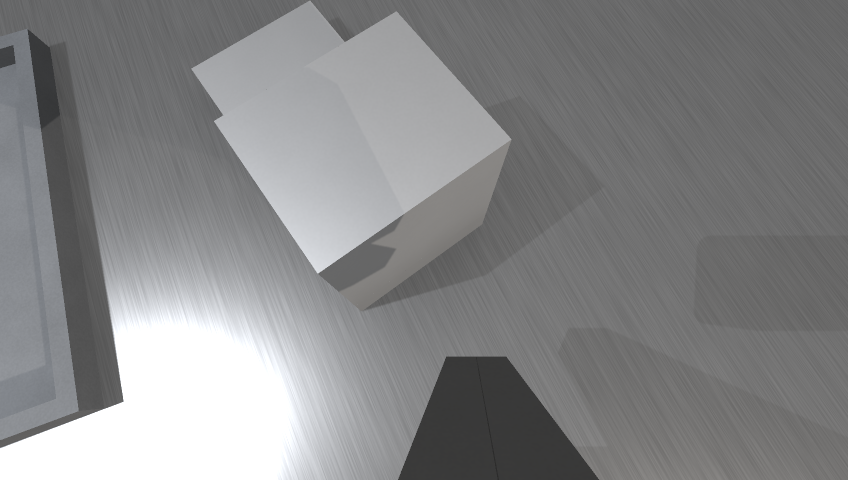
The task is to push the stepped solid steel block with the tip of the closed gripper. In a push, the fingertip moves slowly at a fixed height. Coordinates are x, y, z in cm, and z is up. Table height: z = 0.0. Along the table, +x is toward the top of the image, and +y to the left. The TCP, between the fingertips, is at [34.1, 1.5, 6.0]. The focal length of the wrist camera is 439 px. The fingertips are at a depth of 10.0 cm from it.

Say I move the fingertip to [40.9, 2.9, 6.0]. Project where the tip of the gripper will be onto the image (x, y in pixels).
[412, 108]

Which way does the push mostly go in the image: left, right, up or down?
up

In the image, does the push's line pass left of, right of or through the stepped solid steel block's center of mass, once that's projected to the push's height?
Right of it

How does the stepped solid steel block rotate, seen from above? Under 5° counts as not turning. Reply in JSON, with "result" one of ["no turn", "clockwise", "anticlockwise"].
{"result": "anticlockwise"}

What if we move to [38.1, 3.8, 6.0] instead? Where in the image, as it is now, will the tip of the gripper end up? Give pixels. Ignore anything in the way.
[376, 203]

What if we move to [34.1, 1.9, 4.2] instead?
[452, 370]

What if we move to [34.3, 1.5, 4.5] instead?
[469, 360]

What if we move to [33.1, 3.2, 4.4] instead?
[401, 408]

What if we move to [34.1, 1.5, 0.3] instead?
[459, 370]

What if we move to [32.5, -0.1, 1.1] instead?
[512, 420]

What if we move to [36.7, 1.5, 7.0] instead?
[475, 247]

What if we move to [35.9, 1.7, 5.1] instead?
[460, 295]
